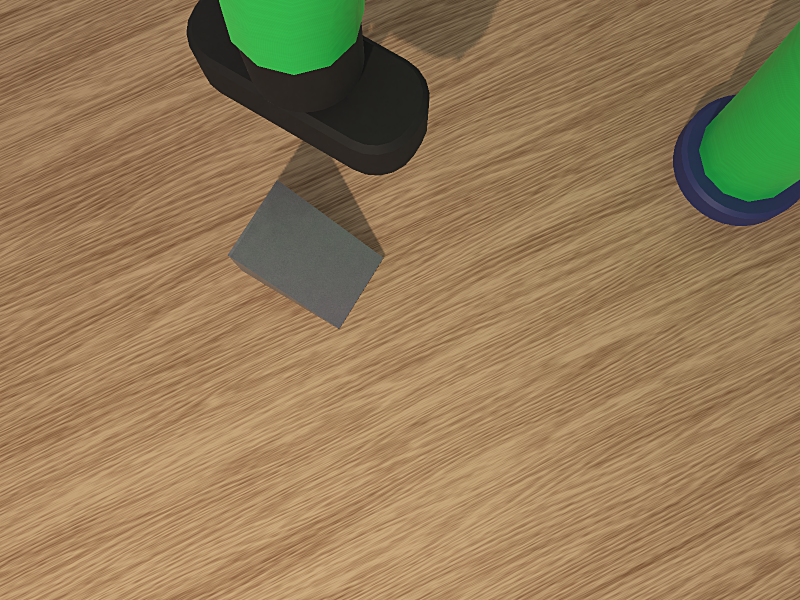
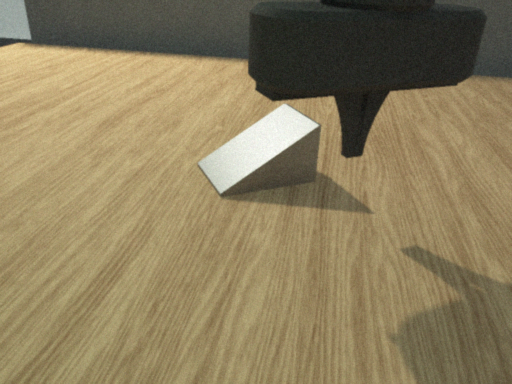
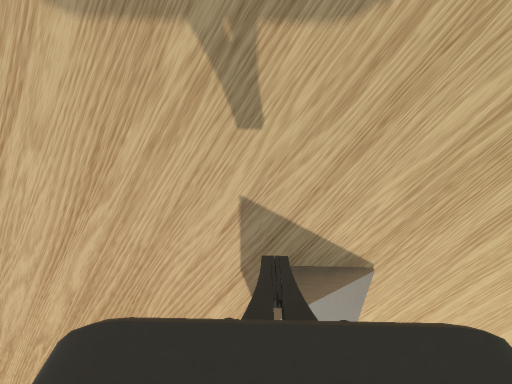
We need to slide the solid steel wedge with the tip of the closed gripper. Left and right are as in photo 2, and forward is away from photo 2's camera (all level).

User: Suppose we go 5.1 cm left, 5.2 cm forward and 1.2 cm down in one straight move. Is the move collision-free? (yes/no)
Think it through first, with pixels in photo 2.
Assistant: Path of the gripper's tip: [351, 156] to [269, 141]
Height above the table: 4.2 cm to 3.0 cm
After 4.9 cm, a finger hits the solid steel wedge at [302, 136].
Answer: no
